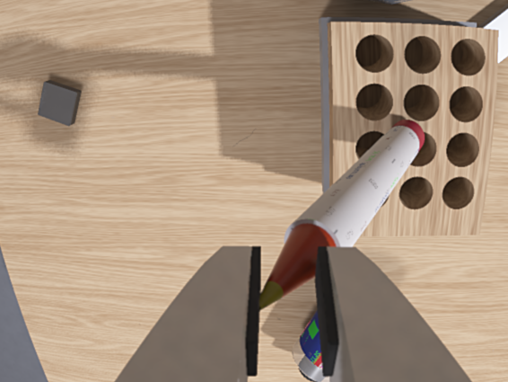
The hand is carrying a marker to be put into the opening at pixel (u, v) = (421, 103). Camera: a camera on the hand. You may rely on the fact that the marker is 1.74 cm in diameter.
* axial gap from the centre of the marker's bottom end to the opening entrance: 3.3 mm
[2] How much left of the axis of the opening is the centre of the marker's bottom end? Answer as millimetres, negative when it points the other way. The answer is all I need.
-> 6.3
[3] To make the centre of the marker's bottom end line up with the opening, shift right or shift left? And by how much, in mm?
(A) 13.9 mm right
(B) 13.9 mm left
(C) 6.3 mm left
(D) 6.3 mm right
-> D
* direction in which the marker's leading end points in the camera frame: [0.51, -0.40, 0.76]
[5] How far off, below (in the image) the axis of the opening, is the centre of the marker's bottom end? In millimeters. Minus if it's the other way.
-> 16.5
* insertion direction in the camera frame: [0.10, -0.40, 0.91]
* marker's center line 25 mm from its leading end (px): [396, 149]
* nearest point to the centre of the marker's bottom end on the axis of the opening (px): [423, 104]
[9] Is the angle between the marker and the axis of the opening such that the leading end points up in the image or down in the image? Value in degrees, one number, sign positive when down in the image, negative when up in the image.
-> -4
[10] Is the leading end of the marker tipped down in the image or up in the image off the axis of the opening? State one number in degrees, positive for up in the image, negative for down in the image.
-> 4
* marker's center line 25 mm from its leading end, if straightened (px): [419, 149]
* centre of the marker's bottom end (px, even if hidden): [408, 135]
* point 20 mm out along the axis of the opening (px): [432, 110]
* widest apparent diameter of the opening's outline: 37 px
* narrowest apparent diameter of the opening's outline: 36 px
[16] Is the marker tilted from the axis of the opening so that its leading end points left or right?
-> right
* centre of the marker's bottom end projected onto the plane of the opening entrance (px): [406, 134]
